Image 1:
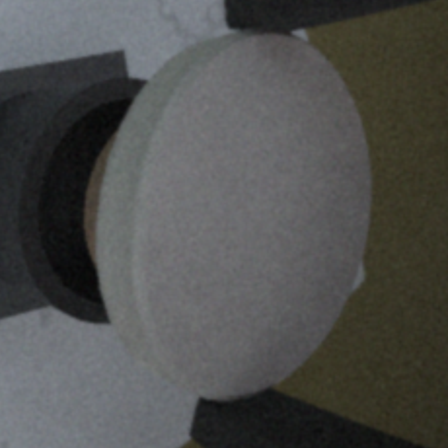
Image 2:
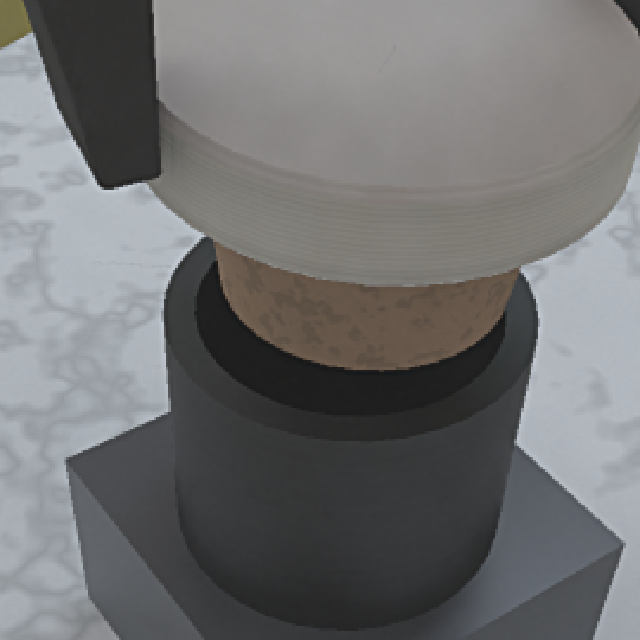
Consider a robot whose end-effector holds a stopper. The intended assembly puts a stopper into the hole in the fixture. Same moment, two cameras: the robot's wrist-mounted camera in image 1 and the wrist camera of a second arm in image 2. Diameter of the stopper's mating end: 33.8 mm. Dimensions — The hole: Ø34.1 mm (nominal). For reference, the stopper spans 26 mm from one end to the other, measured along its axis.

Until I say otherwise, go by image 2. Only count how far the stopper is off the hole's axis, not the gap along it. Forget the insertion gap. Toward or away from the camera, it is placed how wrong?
Too much toward the camera
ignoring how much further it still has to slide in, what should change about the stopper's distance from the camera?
make it farther
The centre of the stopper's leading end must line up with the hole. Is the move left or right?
left
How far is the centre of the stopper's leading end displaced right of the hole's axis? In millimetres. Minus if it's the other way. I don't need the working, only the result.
1
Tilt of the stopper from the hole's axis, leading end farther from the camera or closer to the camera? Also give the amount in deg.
0°
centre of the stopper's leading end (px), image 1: (162, 205)
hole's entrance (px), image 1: (126, 202)
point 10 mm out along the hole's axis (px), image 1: (160, 208)
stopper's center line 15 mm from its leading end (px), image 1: (222, 211)
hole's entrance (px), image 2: (350, 306)
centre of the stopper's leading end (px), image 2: (364, 272)
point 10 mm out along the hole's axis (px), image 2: (355, 232)
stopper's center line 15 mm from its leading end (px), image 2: (377, 146)
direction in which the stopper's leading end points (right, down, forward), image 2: [-0.02, 0.65, 0.76]
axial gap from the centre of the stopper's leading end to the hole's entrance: 7 mm
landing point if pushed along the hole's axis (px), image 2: (360, 321)
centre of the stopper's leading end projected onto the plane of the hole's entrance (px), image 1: (139, 202)
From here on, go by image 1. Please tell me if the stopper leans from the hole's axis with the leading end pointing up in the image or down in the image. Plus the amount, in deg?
1° down
